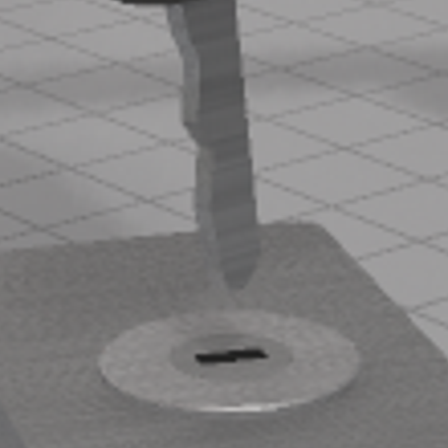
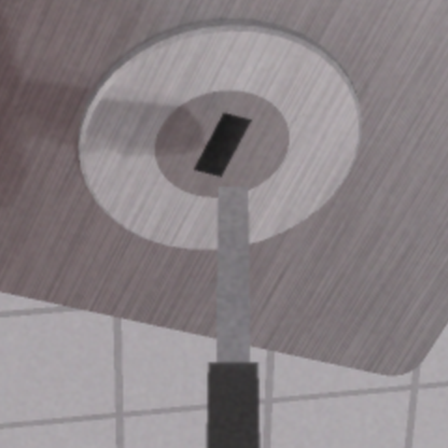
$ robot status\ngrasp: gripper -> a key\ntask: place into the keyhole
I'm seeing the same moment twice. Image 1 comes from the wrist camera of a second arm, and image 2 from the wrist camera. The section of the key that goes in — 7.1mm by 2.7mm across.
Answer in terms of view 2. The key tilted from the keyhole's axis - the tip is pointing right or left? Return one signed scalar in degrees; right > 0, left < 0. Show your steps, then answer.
Tip at (233, 195)
20 mm back along its center line: (233, 353)
If it were straight, that would be at (267, 351)
The difference has a component of 33.8 px left
At about 12.06 px/mm, that's 33.8 / 12.06 = 2.8 mm
Its back end leans asin(2.8 / 20) = 8° that way, so its tip points right
So: 8
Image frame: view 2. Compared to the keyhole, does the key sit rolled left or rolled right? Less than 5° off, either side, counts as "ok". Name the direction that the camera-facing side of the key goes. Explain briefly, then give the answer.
Across its tip, its midline runs from (218, 195) to (248, 195)
Matched to the keyhole, that would run from (219, 190) to (246, 199)
So it's rolled about 24° left
So: Left
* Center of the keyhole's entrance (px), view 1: (230, 356)
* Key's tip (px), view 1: (229, 288)
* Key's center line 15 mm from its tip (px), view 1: (213, 140)
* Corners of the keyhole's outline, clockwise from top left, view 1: (193, 355), (260, 347), (268, 358), (200, 366)
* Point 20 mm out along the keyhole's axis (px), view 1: (227, 167)
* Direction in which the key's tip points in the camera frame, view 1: [0.09, 0.88, 0.46]
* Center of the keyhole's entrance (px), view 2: (222, 144)
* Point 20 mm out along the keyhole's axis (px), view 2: (254, 289)
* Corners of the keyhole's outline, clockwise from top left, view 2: (223, 111), (252, 119), (221, 176), (193, 169)
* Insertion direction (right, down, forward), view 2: [-0.14, -0.55, 0.83]
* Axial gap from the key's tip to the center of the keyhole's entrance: 7.4 mm
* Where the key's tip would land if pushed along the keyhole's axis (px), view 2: (222, 144)
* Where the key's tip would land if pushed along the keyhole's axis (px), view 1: (230, 356)
